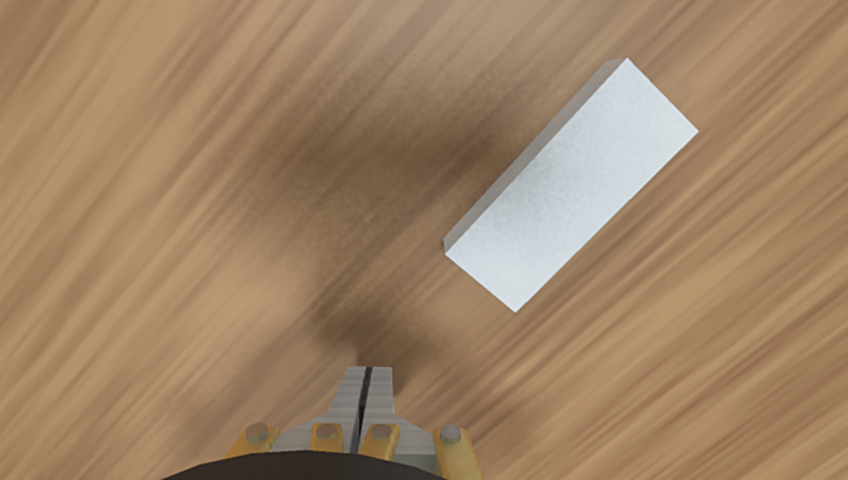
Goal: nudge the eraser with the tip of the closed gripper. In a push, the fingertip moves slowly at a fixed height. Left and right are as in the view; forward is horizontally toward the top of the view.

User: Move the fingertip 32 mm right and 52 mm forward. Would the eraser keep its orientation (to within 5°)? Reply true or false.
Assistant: false

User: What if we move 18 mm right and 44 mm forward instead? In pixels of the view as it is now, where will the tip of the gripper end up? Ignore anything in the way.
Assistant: (435, 244)

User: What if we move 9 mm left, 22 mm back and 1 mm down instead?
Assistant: (342, 456)
